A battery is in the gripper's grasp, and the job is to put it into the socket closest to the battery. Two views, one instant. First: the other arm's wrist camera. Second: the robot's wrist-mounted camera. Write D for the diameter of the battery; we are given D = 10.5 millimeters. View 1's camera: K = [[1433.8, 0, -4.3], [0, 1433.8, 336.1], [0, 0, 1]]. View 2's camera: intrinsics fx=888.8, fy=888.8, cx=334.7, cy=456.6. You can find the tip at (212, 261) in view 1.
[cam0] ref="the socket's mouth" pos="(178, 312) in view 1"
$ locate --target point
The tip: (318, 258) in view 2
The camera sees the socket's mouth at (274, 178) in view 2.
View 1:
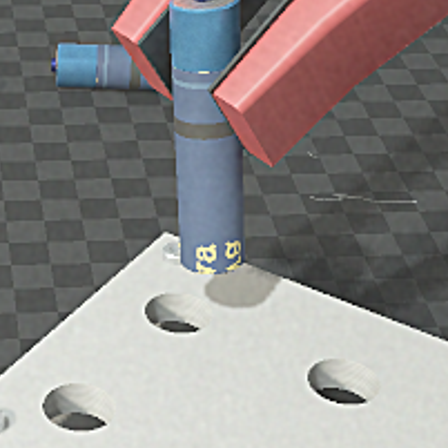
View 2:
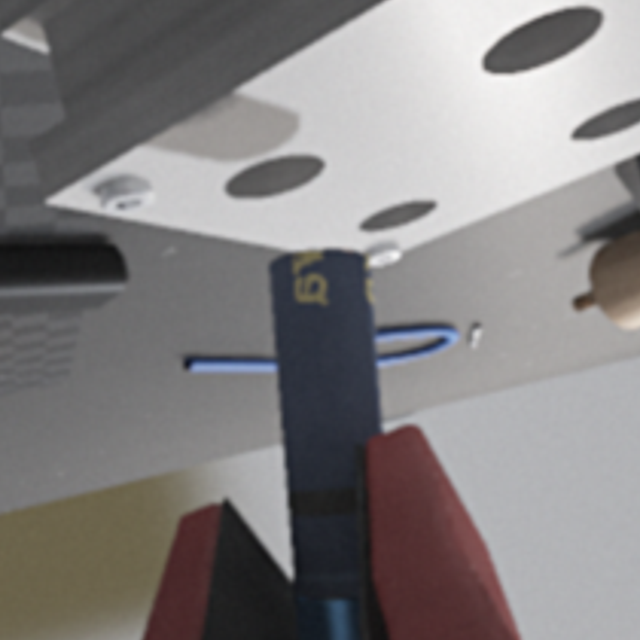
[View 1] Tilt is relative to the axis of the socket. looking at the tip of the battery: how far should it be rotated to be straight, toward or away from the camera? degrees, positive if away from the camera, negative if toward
+8°
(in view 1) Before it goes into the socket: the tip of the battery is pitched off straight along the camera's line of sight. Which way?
Toward the lens
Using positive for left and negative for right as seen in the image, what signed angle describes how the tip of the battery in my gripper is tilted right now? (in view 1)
-8°
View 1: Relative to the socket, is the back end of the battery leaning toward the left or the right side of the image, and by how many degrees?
Toward the left side, 8 degrees
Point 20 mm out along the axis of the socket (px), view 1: (189, 213)
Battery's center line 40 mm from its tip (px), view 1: (204, 24)
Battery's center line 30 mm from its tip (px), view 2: (341, 549)
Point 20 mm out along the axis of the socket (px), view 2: (322, 356)
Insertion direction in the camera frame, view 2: [-0.26, -0.96, 0.04]
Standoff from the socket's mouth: 10.8 mm
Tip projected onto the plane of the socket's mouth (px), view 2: (291, 158)
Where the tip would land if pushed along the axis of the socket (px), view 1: (206, 313)
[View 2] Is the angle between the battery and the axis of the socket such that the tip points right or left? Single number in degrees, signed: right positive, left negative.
+11
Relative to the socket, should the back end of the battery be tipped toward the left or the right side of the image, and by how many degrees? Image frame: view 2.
Toward the right side, 11 degrees
